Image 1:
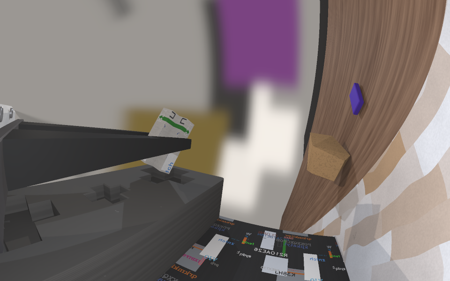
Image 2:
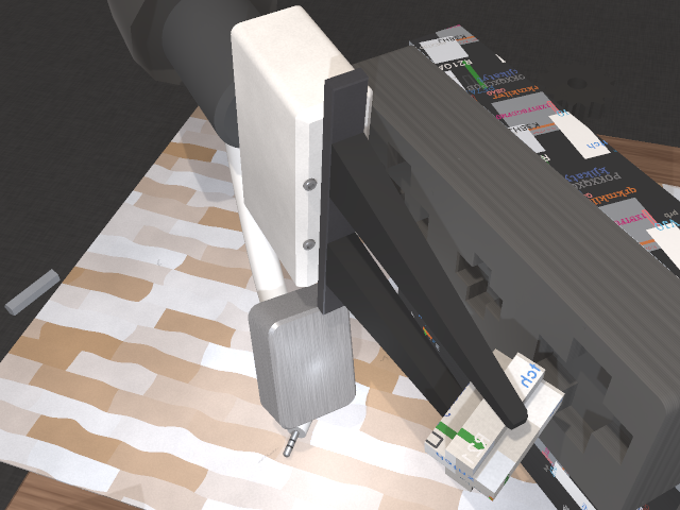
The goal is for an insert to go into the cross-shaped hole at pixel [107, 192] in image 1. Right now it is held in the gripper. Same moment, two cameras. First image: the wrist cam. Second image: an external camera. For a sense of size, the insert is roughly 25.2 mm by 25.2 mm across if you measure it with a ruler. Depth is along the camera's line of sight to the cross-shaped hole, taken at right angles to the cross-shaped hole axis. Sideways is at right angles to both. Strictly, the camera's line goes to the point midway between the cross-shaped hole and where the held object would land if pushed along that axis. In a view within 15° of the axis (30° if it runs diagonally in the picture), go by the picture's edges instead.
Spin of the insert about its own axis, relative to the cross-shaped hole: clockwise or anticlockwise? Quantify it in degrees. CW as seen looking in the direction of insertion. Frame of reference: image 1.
7.2 degrees clockwise
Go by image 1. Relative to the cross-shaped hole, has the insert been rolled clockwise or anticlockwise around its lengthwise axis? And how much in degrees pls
7.2 degrees clockwise
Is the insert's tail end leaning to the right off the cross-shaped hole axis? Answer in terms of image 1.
yes
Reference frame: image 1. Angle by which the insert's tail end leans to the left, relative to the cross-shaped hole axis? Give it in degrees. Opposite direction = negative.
-24.3
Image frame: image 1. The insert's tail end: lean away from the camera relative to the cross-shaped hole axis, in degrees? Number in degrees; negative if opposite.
2.9
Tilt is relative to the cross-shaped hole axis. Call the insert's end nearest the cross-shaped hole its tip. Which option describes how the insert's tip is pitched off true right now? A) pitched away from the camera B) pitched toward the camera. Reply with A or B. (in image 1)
B
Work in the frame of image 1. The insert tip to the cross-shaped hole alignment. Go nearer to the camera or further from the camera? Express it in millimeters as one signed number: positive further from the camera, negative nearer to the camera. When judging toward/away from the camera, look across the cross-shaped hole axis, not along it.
-27.3
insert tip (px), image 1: (153, 164)
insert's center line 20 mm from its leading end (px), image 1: (166, 139)
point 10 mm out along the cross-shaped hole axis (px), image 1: (106, 174)
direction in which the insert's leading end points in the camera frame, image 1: [-0.44, 0.88, -0.18]
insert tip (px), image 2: (528, 376)
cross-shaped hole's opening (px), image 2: (478, 286)
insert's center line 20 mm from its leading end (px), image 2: (492, 425)
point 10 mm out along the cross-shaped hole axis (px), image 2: (454, 296)
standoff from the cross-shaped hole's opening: 9.5 mm
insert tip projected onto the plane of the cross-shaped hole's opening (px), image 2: (551, 364)
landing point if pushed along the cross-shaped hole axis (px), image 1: (153, 177)
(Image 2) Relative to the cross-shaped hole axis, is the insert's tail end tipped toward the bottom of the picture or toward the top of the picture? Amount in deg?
24.4 degrees down
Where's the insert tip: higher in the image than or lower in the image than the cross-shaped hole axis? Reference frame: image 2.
lower
